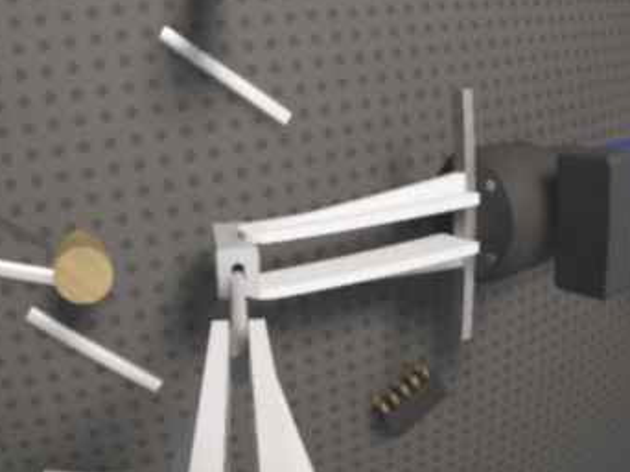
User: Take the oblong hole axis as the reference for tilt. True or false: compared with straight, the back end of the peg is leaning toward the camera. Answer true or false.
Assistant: true

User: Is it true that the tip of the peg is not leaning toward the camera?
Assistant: Yes

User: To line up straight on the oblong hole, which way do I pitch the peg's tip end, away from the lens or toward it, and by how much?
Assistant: Toward the lens, 3°

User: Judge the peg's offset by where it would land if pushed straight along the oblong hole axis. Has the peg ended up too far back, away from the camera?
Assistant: Yes

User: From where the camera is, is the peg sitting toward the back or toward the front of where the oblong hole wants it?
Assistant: back

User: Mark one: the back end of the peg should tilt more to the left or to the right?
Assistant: right

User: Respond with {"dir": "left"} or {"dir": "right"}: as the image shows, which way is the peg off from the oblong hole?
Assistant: {"dir": "left"}

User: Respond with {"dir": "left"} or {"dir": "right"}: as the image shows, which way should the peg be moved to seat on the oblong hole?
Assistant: {"dir": "right"}
